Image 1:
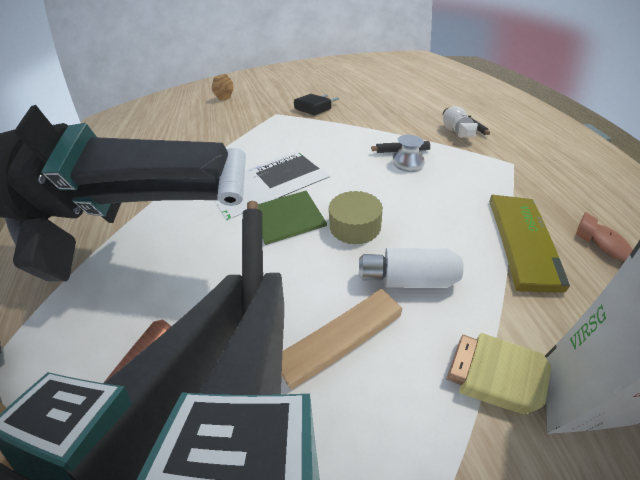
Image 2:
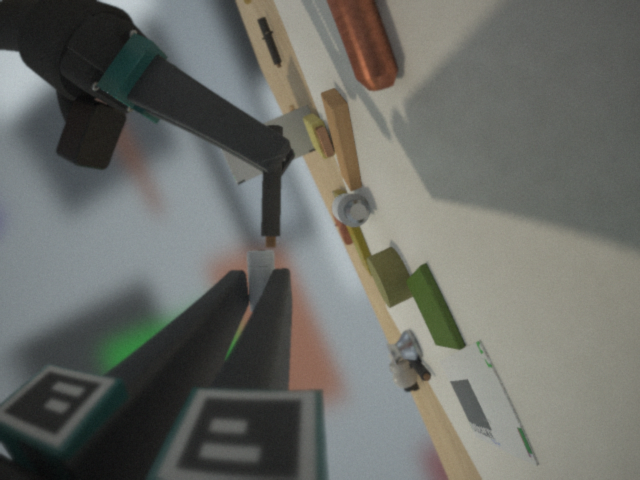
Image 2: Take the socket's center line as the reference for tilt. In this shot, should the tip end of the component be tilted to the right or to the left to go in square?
It should be tilted to the right.
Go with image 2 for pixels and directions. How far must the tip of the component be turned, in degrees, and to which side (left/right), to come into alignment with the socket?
2 degrees, right
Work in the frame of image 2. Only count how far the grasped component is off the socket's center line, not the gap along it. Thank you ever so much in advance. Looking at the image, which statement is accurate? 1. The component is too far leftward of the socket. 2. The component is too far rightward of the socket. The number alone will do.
2
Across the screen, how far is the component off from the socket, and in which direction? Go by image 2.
4.3 mm to the right
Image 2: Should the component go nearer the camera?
Yes
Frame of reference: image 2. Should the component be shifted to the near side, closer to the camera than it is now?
Yes
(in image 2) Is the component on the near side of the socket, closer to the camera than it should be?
No
